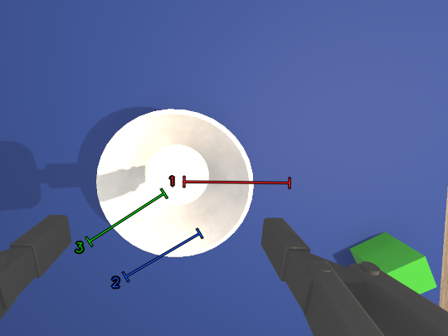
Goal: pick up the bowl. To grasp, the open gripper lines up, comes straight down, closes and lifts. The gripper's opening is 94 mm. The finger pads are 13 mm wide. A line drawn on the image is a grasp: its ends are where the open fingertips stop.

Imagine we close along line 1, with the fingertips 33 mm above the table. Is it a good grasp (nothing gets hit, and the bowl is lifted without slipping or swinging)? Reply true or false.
false
